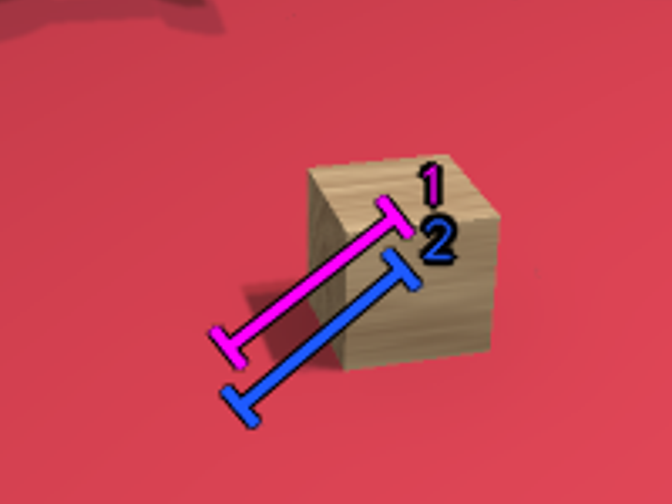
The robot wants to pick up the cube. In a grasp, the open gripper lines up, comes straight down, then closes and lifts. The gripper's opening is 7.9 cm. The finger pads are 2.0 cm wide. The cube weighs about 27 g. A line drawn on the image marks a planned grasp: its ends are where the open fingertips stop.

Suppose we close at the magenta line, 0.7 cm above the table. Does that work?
No
